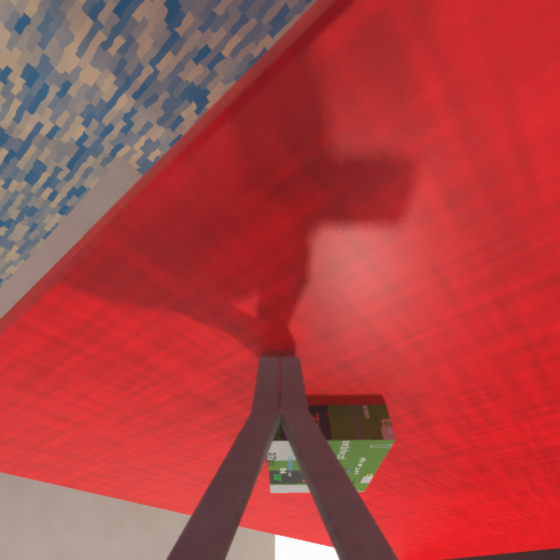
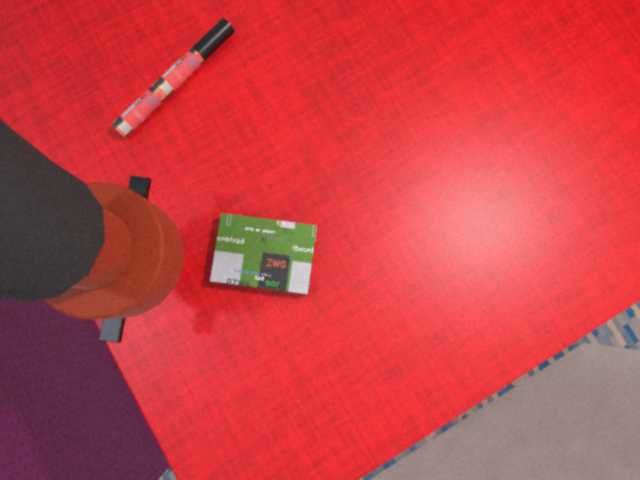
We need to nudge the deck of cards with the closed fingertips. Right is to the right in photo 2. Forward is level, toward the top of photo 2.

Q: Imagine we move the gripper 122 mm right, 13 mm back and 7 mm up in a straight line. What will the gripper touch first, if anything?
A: The deck of cards
